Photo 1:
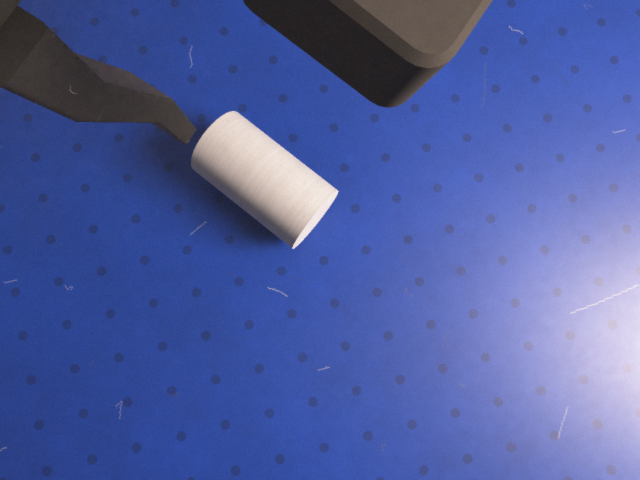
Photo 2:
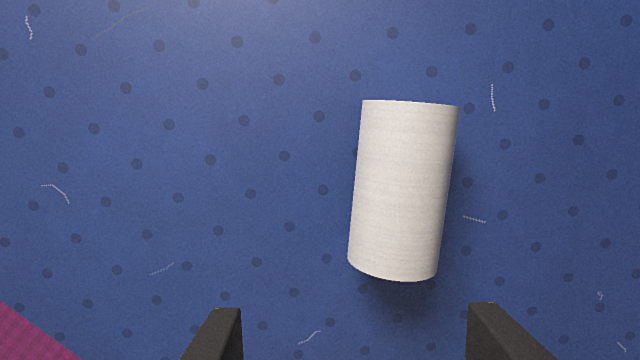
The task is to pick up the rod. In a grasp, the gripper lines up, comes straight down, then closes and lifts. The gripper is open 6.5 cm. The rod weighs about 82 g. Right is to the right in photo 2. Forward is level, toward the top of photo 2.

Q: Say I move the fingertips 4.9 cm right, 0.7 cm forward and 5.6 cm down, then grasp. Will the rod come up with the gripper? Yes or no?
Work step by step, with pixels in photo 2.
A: Open fingertips: [379, 248] and [526, 245]
Their height above the table: 2.6 cm
Way in: a finger hits the rod at [384, 278].
Answer: No
